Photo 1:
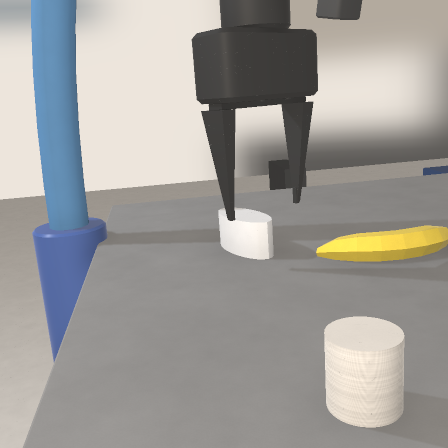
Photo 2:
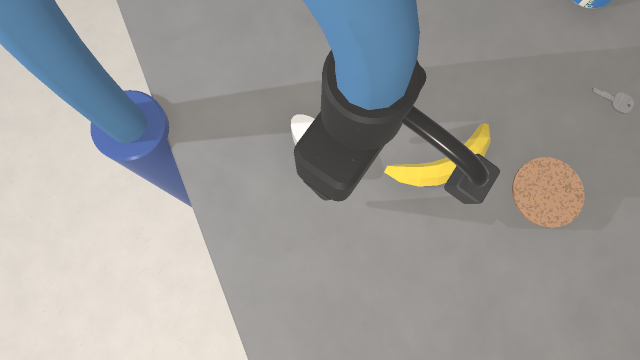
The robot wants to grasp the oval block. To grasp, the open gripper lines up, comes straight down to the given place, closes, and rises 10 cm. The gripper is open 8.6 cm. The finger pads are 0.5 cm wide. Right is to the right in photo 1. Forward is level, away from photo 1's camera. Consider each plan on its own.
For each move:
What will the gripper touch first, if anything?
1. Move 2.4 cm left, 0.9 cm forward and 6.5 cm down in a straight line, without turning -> The table
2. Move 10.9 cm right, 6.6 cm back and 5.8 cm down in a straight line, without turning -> The banana
